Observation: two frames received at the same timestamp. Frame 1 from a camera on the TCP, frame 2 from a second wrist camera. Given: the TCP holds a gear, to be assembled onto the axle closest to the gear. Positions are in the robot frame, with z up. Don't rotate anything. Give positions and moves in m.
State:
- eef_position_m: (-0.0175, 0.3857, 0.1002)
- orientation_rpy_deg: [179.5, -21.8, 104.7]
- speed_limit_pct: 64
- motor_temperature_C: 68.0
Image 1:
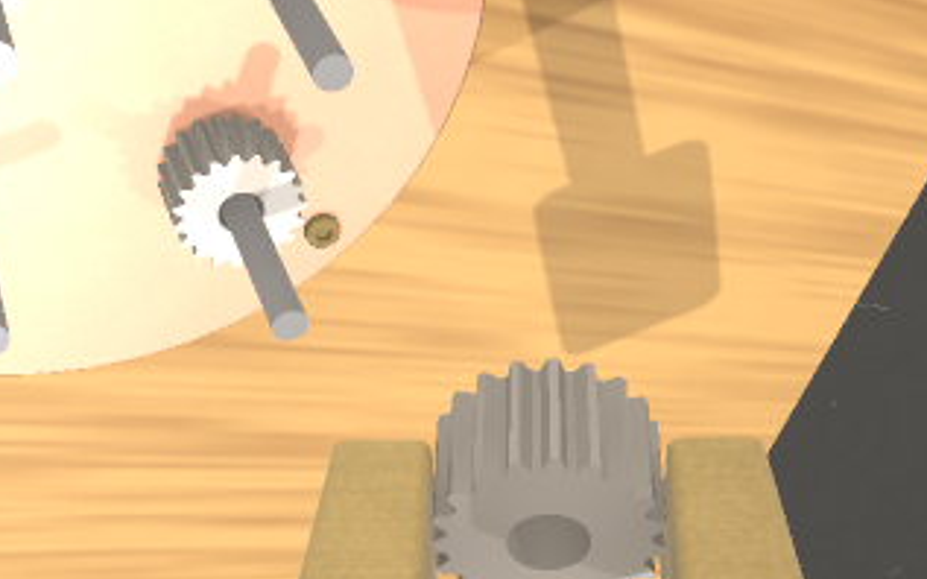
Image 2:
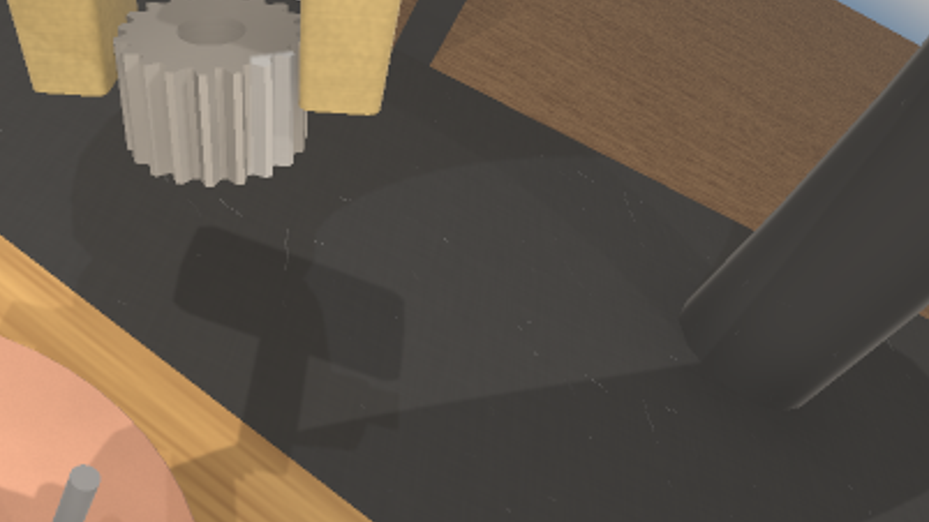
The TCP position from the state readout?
(-0.0175, 0.3857, 0.1002)
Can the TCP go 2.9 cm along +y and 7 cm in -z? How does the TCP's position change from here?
(0.0000, 0.0290, -0.0700)
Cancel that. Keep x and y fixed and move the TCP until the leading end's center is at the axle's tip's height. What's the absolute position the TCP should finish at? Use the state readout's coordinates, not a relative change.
(-0.0175, 0.3857, 0.0281)
